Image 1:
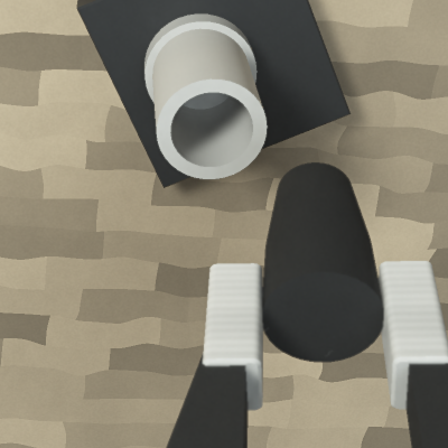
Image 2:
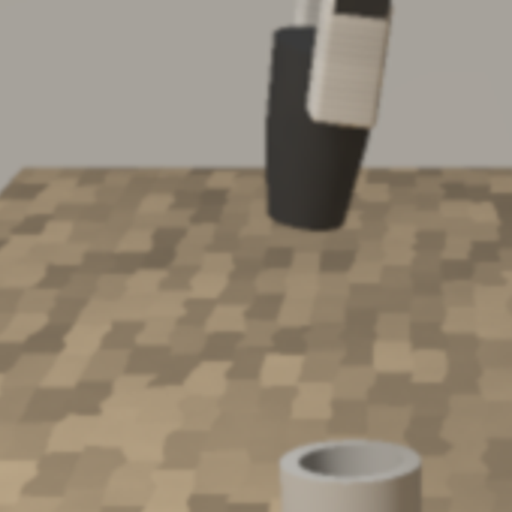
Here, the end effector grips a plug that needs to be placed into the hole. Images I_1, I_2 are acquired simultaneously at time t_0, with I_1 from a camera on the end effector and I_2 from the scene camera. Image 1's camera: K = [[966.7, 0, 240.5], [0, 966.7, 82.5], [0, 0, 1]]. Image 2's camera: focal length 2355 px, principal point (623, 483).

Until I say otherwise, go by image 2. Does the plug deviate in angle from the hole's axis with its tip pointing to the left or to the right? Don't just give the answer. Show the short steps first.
Tip at (305, 217)
10 mm back along its center line: (312, 166)
If it were straight, that would be at (304, 164)
The difference has a component of 8.3 px to the right
At about 5.42 px/mm, that's 8.3 / 5.42 = 1.5 mm
Its tail end leans asin(1.5 / 10) = 9° that way, so its tip points to the left
Answer: left
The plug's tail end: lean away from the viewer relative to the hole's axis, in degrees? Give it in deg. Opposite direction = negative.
-7
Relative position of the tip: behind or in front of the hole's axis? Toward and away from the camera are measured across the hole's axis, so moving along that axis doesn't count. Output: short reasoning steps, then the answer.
Image 2: tip at (305, 217), hole at (350, 460)
Image 1: tip at (314, 193), hole at (212, 130)
Let g be the gap along the axis, d the offset away from image 2's camera, and s the offset to the right in image 2
s ≈ -7.3 mm
In image 2 it looks 45.8 mm out along the axis: 0.95 g + 0.3 d = 45.8
In image 1 it looks 17.4 mm across the axis (right is positive): 0.97 d - 0.24 s = 17.4
Solving: g = 43.1 mm, d = 16.1 mm
Answer: behind
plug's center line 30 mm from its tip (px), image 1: (321, 302)
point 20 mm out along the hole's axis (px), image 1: (219, 169)
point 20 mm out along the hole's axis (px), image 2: (348, 357)
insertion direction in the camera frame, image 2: [-0.02, 0.95, 0.31]
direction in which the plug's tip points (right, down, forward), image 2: [-0.18, 0.90, 0.40]
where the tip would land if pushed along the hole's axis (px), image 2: (311, 436)
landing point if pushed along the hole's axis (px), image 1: (281, 103)
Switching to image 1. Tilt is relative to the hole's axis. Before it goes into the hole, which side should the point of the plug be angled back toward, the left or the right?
It should be angled back toward the left.
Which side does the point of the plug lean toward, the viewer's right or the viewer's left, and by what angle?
The viewer's right, 10°
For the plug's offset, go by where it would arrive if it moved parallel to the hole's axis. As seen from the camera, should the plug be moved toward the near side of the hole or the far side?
far
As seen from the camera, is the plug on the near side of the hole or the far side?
near
